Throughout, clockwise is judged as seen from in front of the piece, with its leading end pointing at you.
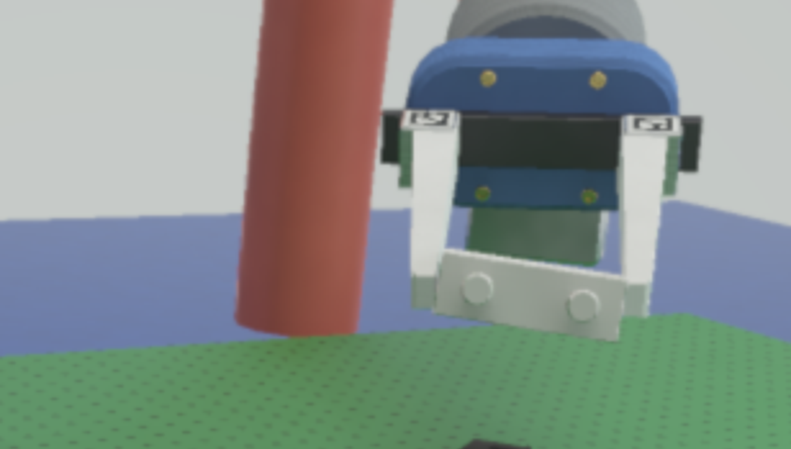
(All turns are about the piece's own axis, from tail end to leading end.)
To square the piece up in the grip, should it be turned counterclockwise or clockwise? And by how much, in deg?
Counterclockwise, 7°
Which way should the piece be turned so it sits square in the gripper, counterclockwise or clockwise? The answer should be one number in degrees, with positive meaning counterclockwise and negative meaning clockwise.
+7
